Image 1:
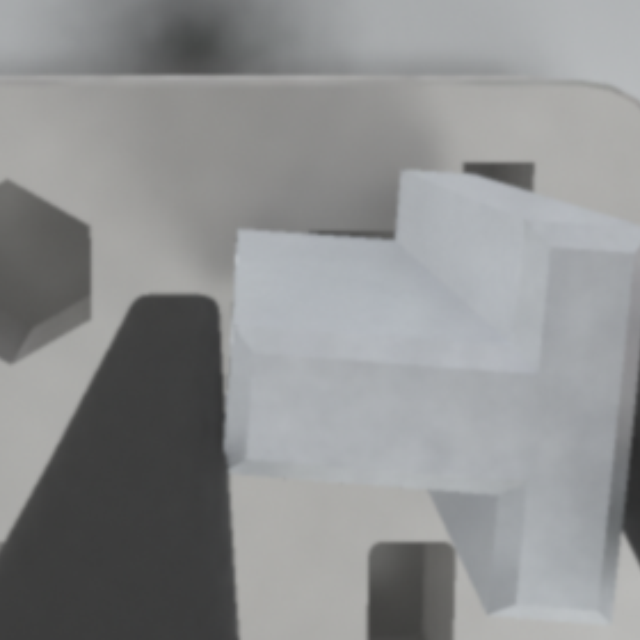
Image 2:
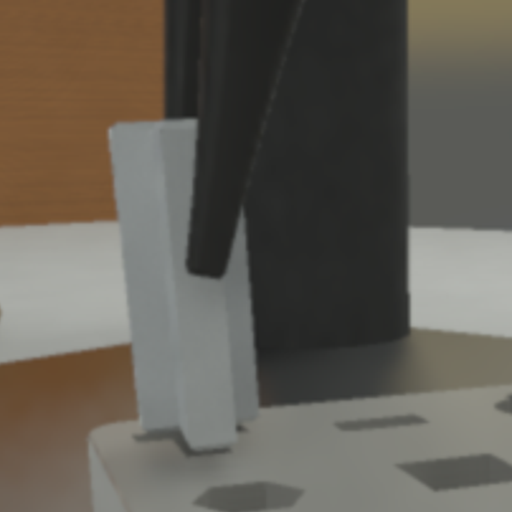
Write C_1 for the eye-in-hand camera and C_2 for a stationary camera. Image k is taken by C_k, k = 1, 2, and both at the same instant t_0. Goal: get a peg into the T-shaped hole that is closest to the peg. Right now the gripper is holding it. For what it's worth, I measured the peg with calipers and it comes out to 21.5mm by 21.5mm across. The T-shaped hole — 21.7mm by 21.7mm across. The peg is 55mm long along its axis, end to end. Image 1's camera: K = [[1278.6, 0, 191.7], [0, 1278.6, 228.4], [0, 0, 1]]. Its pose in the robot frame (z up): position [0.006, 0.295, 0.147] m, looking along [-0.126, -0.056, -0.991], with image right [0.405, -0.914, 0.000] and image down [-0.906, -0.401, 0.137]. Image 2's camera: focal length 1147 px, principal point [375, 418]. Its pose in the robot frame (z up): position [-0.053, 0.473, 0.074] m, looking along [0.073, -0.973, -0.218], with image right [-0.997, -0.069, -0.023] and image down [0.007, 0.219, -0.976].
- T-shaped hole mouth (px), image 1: [419, 272]
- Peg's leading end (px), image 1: [347, 278]
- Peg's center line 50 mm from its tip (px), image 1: [418, 397]
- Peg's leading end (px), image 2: [205, 435]
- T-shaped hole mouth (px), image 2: [198, 441]
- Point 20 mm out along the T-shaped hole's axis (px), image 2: [192, 336]
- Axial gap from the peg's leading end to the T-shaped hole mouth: 2.9 mm
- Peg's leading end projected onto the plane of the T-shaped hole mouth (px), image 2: [206, 450]
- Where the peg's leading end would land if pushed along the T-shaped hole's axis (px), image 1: [343, 273]
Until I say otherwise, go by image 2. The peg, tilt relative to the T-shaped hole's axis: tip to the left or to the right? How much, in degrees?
Right, 2°
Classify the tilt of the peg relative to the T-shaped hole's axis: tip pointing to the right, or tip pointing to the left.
Right
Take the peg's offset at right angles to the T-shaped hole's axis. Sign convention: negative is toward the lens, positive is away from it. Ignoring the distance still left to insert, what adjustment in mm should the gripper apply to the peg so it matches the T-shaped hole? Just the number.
7.2
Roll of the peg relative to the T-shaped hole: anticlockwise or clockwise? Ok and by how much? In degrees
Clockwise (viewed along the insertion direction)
Clockwise, 4°
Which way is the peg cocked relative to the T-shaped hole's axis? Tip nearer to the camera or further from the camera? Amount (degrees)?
Further, 3°
